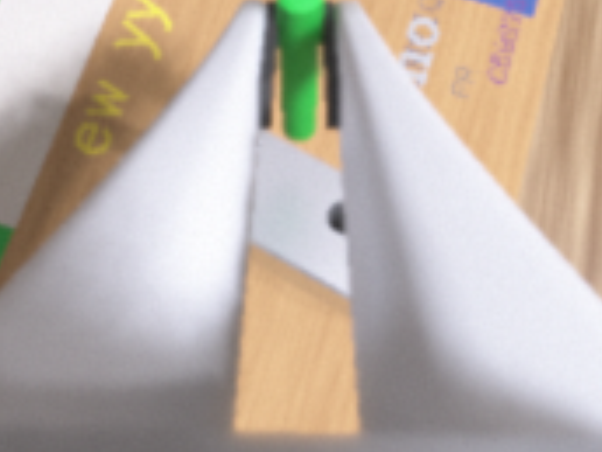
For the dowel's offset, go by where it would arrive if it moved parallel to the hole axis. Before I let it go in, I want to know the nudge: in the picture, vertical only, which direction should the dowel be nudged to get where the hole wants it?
Down

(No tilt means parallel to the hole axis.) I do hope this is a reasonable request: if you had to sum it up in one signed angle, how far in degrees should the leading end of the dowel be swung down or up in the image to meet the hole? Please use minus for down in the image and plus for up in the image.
+3°

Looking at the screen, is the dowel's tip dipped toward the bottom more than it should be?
Yes

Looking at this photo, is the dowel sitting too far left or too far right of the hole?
It's sitting too far left.

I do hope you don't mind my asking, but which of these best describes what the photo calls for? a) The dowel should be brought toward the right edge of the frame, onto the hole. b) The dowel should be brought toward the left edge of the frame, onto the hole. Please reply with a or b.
a

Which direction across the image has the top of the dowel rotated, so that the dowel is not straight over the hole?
Left

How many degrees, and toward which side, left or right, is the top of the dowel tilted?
2 degrees, left

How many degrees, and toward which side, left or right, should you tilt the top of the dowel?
2 degrees, right
